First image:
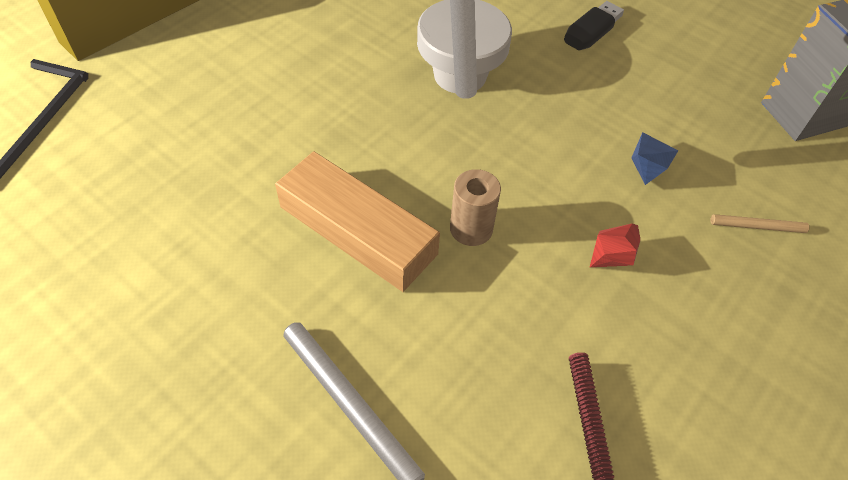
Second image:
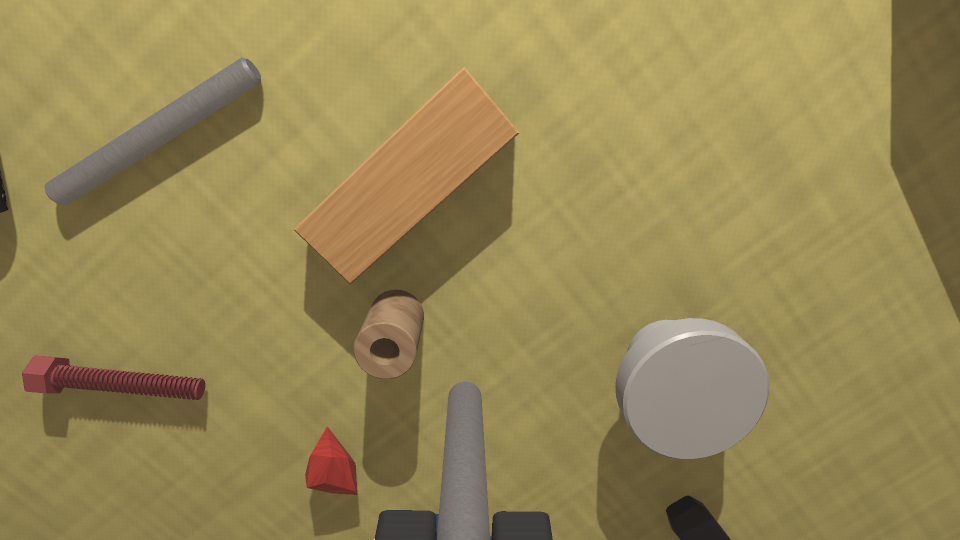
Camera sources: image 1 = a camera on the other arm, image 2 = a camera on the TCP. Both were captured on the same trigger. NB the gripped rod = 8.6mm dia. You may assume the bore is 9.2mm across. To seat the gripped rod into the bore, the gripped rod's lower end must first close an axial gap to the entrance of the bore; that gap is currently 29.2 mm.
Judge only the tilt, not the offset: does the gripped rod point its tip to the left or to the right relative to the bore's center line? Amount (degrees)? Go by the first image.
Right, 6°
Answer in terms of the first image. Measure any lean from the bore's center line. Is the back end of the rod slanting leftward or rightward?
It slants leftward.
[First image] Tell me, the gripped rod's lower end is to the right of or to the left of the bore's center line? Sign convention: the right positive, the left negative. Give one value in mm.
-9.4
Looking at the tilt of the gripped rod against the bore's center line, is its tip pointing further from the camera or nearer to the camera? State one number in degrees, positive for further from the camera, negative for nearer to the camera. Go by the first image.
2
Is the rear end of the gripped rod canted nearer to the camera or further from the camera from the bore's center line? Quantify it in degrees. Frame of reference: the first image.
Nearer, 2°
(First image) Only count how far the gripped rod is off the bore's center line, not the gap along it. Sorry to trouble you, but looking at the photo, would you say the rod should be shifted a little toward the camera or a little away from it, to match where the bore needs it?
toward
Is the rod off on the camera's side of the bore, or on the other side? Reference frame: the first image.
the other side
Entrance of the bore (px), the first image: [477, 186]
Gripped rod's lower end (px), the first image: [466, 92]
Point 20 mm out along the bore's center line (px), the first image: [482, 154]
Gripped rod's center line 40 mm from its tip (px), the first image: [462, 9]
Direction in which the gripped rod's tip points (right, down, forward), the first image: [0.08, 0.56, 0.83]
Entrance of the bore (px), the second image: [384, 351]
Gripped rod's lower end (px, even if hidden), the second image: [464, 395]
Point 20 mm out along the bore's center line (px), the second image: [374, 384]
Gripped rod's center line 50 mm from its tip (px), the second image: [463, 518]
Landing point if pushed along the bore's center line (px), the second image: [466, 346]
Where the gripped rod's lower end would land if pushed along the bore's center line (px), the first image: [460, 142]
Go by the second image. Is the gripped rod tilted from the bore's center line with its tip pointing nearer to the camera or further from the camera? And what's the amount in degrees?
Further, 7°
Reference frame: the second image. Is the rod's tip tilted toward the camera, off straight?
No.
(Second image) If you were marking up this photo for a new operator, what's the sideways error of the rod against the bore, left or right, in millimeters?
Right, 24.4 mm
